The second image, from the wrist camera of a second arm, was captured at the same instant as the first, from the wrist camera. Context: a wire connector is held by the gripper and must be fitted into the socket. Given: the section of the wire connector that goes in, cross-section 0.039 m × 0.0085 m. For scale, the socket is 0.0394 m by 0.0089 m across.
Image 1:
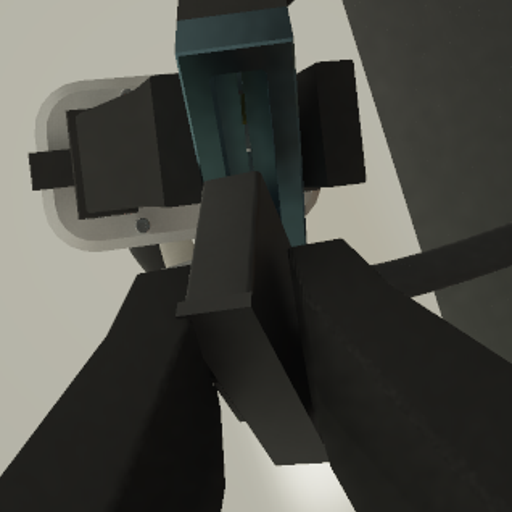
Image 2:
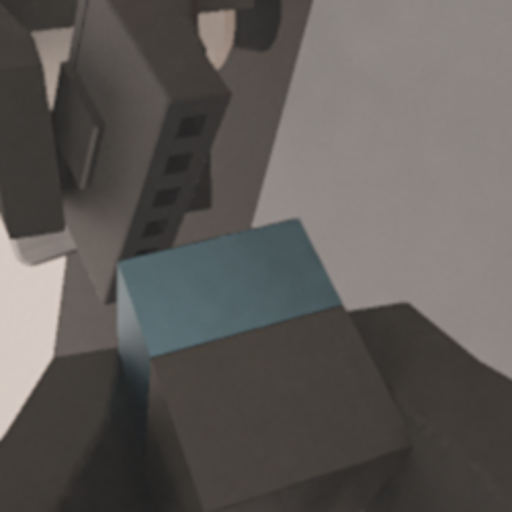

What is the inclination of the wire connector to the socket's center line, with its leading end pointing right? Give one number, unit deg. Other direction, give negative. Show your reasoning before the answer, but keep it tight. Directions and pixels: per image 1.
Leading end at [270, 262]
20 mm back along its center line: [266, 377]
If it were straight, that would be at [282, 375]
The difference has a component of 16.3 px left
At about 7.42 px/mm, that's 16.3 / 7.42 = 2.2 mm
Its rear end leans asin(2.2 / 20) = 6° that way, so its leading end points right
Answer: 6
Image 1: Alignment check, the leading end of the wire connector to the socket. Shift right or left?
Left
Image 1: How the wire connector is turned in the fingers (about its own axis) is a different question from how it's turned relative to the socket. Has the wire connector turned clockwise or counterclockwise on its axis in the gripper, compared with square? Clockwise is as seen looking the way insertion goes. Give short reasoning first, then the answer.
Across its leading end, its midline runs from [245, 266] to [296, 258]
Square in the fingers, that would run from [244, 262] to [297, 261]
So it's rolled about 12° counterclockwise
Answer: Counterclockwise
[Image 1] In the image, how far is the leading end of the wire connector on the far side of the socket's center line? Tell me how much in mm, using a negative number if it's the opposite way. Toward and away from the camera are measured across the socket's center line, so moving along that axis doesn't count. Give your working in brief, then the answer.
Image 1: leading end at [270, 262], socket at [250, 168]
Image 2: leading end at [160, 213], socket at [191, 355]
Let g be the gap along the axis, d the offset away from image 1's camera, and s the offset to the right in image 1
s ≈ 1.9 mm
In image 1 it looks 14.9 mm out along the axis: 0.66 g + 0.75 d - 0.01 s = 14.9
In image 2 it looks 17.8 mm out along the axis: 0.91 g + 0.4 d - 0.08 s = 17.8
Solving: g = 17.9 mm, d = 4.1 mm
Answer: 4.1
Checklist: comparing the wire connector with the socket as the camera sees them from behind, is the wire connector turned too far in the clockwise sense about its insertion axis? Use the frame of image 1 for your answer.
No
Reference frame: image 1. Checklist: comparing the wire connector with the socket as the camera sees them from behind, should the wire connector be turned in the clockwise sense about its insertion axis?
Yes
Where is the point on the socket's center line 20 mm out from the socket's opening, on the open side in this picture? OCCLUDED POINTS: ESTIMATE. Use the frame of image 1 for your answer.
[257, 255]
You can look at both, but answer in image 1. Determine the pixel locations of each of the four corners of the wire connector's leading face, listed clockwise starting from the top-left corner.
[202, 180], [260, 168], [325, 327], [278, 333]
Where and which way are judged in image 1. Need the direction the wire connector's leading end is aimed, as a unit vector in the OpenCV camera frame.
[0.08, -0.69, 0.71]
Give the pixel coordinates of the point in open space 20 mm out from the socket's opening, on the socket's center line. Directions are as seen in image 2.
[141, 223]
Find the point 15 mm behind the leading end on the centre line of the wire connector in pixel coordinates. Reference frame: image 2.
[114, 129]
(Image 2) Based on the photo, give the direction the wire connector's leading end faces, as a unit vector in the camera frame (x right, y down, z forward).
[0.42, 0.77, -0.48]
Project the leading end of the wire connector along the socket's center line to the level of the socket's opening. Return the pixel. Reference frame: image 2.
[208, 334]
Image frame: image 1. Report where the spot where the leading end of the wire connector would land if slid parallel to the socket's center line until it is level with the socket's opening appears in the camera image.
[263, 185]
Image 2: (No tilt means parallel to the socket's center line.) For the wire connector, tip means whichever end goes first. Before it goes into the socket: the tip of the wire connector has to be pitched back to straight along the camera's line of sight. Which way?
Toward the lens
